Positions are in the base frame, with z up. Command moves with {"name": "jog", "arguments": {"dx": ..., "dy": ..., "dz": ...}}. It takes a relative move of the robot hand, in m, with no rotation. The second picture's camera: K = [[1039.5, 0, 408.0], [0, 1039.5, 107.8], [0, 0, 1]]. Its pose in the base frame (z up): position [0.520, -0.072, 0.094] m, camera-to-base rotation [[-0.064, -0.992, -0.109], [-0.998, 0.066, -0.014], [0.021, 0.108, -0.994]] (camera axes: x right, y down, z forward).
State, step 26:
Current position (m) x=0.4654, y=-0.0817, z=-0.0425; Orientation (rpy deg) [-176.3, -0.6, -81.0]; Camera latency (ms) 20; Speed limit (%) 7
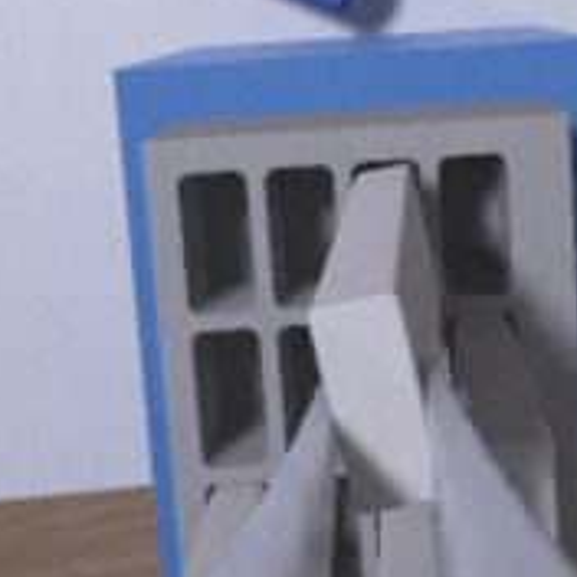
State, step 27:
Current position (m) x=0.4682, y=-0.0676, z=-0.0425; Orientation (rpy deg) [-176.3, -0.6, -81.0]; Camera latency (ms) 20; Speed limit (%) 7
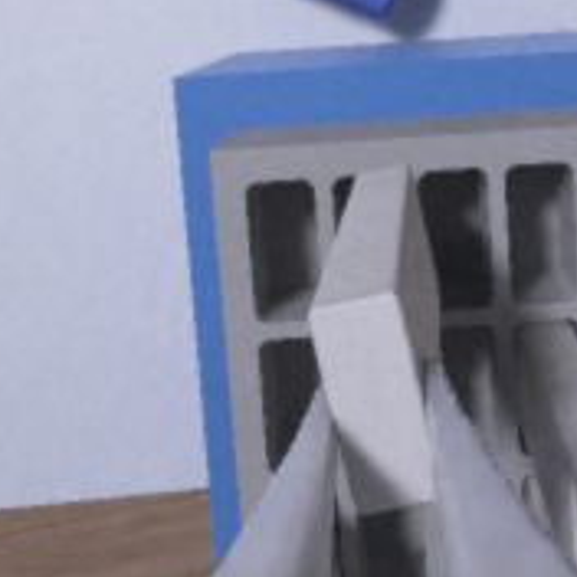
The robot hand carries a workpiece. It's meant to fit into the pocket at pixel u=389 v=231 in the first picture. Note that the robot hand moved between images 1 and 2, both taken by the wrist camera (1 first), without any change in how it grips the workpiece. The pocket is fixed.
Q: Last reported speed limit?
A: 7%
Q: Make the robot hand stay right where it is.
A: {"name": "jog", "arguments": {"dx": 0.0000, "dy": 0.0000, "dz": 0.0000}}
